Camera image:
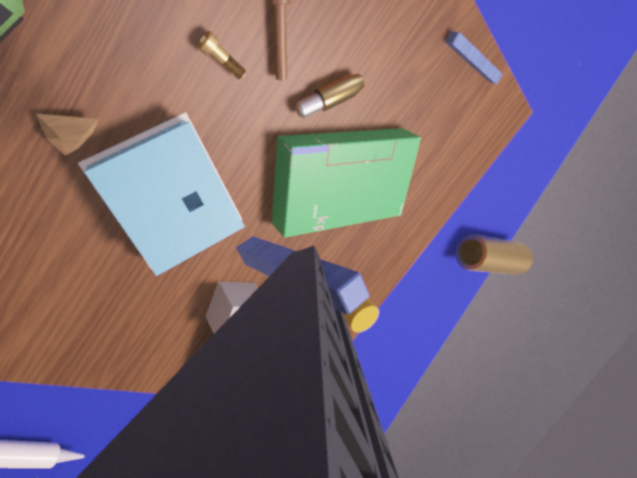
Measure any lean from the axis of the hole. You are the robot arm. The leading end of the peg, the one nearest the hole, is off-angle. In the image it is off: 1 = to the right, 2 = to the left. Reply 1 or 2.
2
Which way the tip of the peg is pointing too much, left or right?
It points too much to the left.
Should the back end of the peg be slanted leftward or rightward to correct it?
It should be slanted leftward.
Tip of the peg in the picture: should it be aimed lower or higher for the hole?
higher
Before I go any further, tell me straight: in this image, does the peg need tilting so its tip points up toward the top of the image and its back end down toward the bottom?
Yes
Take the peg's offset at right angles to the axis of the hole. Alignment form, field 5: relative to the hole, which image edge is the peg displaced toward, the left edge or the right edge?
Right edge
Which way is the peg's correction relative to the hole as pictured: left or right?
Left
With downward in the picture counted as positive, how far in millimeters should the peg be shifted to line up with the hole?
-1.6 mm
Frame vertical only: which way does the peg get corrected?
Toward the top
